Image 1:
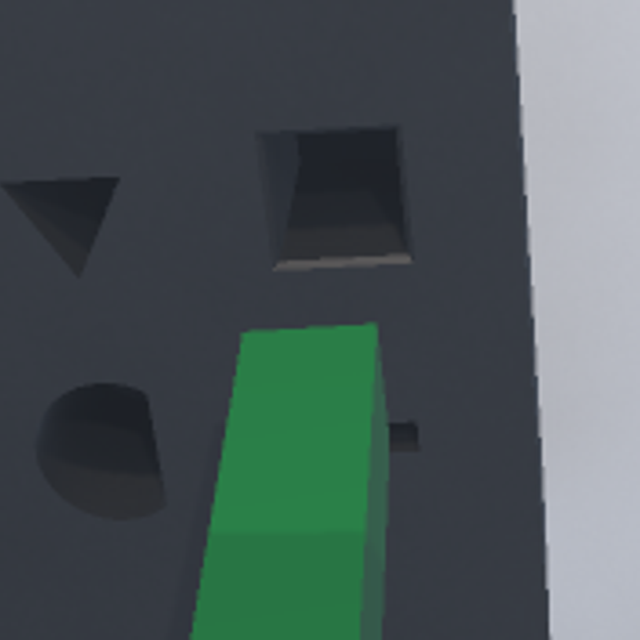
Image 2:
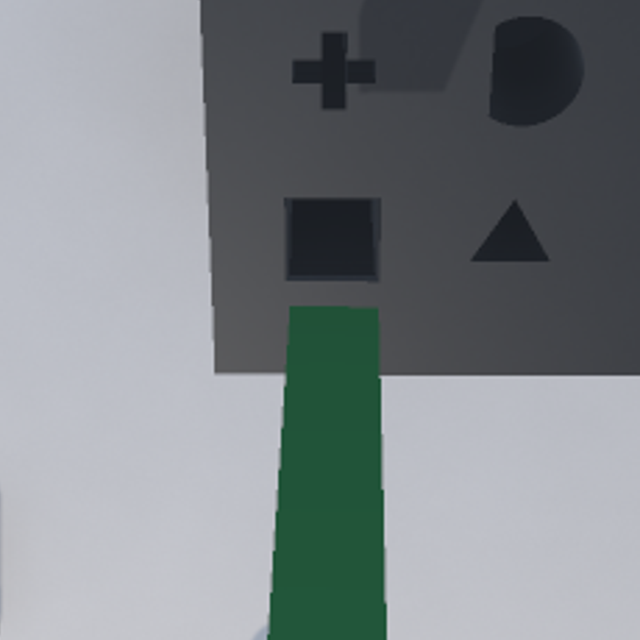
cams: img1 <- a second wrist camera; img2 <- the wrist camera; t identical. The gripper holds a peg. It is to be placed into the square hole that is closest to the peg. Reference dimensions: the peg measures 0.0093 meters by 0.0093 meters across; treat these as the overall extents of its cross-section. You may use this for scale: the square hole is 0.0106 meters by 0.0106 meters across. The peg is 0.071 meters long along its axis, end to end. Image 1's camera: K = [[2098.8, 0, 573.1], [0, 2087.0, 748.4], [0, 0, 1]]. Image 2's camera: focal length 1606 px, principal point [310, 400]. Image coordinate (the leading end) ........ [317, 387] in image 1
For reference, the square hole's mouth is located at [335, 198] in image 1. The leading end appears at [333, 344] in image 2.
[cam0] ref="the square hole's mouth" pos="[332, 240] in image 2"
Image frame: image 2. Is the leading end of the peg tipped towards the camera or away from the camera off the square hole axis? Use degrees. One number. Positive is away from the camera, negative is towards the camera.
1

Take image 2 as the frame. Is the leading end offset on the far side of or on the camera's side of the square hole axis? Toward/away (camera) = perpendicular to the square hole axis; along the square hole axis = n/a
camera's side

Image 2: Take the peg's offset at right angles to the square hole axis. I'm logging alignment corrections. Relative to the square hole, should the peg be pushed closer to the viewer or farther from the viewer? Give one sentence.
It should be pushed farther from the viewer.

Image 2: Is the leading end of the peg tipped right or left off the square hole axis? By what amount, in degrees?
right, 1°

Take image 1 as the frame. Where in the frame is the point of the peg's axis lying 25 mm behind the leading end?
[298, 577]

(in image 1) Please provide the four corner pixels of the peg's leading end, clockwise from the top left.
[242, 332], [376, 323], [389, 441], [260, 449]

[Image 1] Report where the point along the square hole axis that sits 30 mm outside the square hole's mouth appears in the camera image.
[309, 360]

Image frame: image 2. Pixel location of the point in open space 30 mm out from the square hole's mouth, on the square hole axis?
[334, 377]

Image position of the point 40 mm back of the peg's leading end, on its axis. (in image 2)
[328, 588]

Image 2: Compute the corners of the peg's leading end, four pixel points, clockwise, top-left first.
[289, 306], [378, 307], [376, 381], [290, 380]

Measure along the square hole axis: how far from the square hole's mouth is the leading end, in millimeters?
28.2 mm

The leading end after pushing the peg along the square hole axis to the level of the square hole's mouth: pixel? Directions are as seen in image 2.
[332, 218]

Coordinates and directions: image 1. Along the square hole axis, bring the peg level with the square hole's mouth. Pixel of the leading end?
[341, 234]

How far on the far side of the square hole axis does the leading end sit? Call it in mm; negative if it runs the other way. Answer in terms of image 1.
2.9

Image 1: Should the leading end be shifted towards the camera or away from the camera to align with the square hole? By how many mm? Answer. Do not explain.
towards, 2.9 mm
